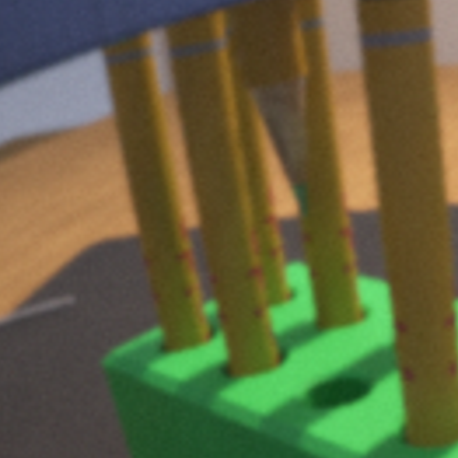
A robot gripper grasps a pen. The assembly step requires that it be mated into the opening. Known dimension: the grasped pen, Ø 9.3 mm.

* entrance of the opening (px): (335, 388)
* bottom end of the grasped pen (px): (305, 215)
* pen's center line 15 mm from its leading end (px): (284, 122)
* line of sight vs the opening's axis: 63 deg
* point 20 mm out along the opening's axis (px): (317, 276)
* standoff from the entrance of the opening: 30.1 mm
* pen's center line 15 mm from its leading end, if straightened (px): (291, 119)
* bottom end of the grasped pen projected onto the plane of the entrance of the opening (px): (333, 389)
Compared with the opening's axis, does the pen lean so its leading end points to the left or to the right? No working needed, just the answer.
right
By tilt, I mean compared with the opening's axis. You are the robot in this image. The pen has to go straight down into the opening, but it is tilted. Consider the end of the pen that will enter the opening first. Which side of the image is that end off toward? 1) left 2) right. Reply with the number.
2
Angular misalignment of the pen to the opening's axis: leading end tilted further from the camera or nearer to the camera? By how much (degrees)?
4 deg further
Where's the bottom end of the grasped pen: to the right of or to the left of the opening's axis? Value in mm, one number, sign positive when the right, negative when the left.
-0.4
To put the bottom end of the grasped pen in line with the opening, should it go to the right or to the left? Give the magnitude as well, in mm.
0.4 mm right
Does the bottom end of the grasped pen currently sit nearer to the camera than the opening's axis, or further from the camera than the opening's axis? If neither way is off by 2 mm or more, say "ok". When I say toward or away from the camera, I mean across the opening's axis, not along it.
ok
